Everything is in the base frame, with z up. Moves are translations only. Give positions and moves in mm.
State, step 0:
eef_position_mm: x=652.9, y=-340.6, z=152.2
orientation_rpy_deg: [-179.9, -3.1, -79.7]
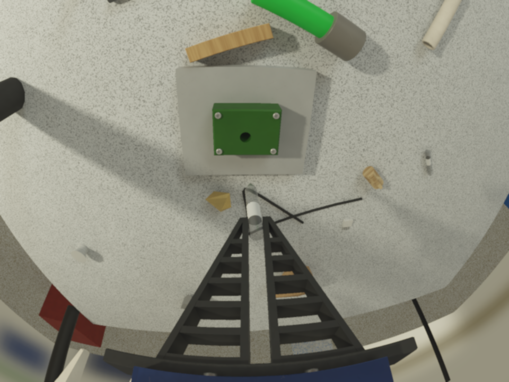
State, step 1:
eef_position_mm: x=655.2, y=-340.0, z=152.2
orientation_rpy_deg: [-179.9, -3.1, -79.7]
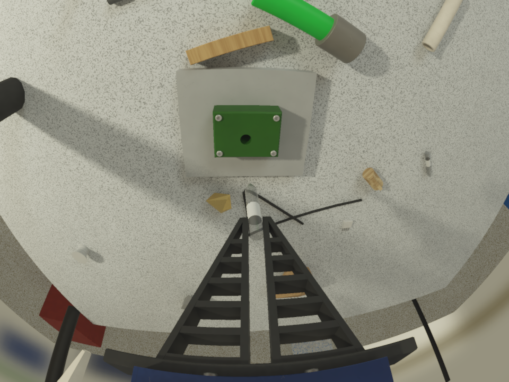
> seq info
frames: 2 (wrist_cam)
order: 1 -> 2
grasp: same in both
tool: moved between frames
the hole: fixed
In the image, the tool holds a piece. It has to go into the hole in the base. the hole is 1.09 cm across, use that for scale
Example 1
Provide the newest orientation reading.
[-179.9, -3.1, -79.7]
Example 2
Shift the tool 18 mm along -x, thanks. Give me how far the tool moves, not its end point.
x=-18.0, y=0.0, z=0.0
